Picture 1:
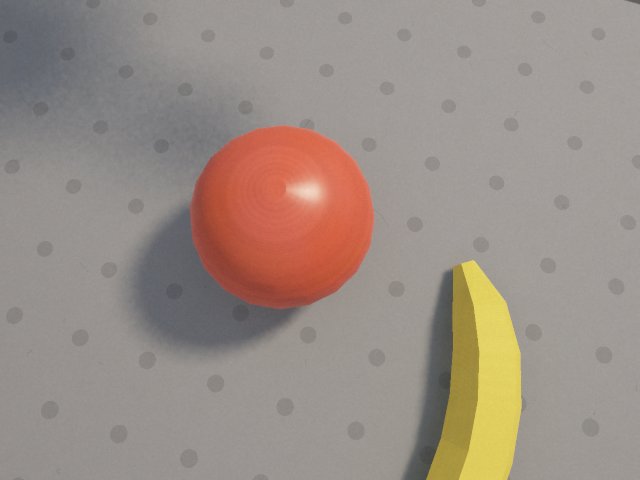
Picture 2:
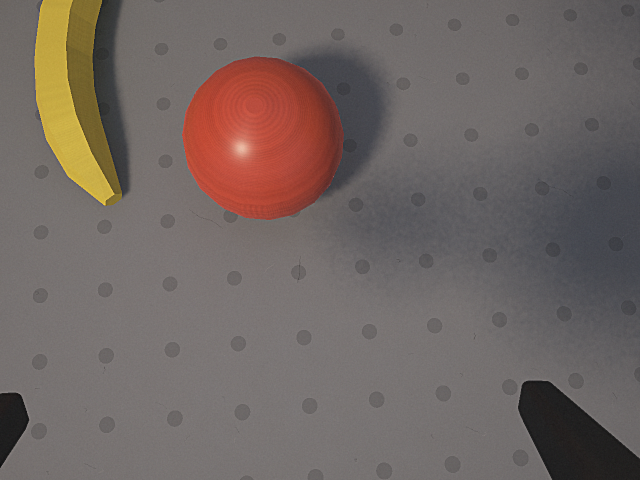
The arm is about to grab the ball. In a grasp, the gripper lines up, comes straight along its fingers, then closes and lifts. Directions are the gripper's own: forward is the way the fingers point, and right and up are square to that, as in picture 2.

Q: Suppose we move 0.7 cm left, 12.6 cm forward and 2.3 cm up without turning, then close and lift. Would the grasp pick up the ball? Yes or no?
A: Yes

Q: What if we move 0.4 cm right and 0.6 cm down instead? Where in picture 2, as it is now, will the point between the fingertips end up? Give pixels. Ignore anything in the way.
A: [292, 423]

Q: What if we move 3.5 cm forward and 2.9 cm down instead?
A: [287, 395]

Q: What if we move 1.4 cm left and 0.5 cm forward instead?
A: [210, 387]

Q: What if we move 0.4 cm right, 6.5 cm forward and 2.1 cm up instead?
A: [298, 198]

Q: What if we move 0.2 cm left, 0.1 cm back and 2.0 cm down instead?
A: [270, 478]

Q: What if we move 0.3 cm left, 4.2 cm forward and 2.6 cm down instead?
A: [278, 373]

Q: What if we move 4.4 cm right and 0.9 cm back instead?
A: [500, 428]

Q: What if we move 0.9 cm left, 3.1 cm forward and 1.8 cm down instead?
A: [251, 376]
